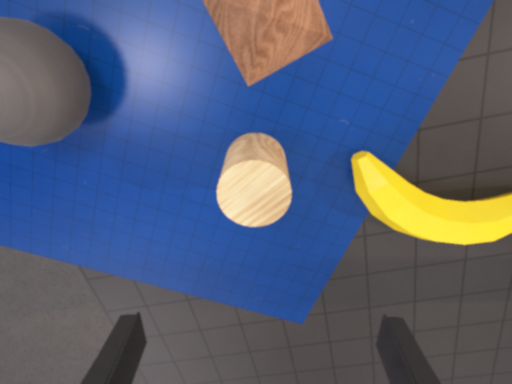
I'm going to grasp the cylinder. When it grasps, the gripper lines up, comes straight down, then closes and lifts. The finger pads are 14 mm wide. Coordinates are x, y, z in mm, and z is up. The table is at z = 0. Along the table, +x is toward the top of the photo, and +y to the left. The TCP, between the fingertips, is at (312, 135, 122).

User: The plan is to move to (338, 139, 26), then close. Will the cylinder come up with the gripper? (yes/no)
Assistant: no

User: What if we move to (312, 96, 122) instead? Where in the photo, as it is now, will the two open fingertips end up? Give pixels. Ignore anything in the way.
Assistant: (267, 328) and (505, 331)

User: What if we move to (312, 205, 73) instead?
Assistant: (24, 235) and (186, 235)

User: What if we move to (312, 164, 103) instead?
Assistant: (80, 282) and (279, 284)

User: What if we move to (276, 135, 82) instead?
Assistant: (183, 309) and (338, 310)
